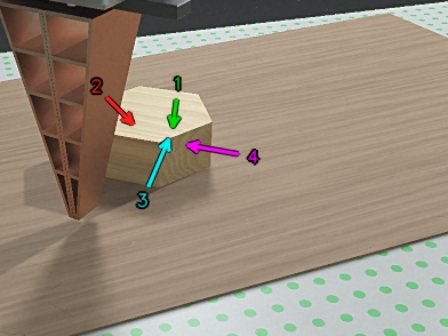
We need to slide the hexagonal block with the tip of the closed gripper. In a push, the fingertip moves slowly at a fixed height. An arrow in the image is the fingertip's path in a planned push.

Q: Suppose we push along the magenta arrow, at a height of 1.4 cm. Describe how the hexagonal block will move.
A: It slides along with almost no turn.
